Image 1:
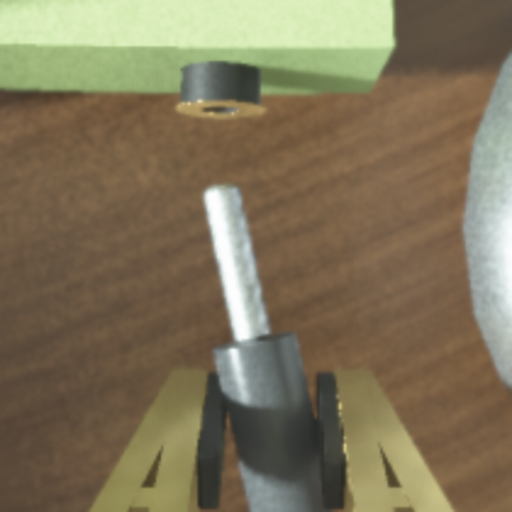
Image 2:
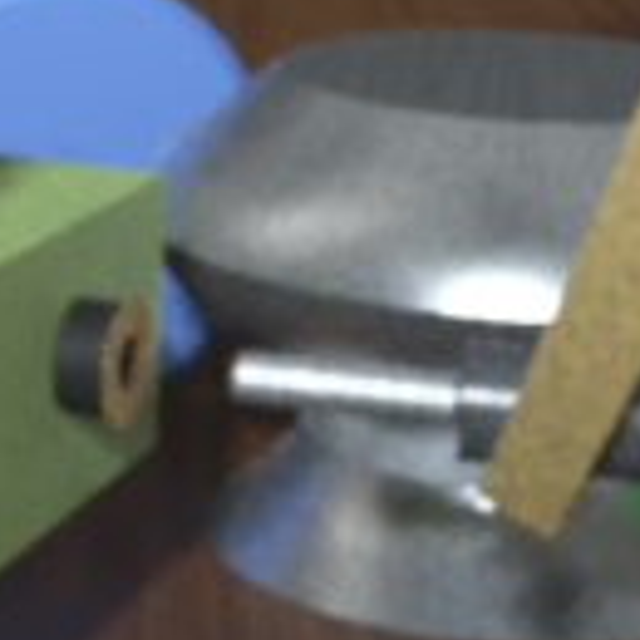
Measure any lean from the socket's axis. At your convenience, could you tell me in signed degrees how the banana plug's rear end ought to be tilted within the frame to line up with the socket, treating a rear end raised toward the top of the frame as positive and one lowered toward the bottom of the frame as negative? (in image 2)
-2°
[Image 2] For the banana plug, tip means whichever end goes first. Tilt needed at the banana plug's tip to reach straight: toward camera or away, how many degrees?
Away, 12°
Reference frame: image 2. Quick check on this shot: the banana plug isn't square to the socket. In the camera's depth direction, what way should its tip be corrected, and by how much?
Away from the camera, 12°
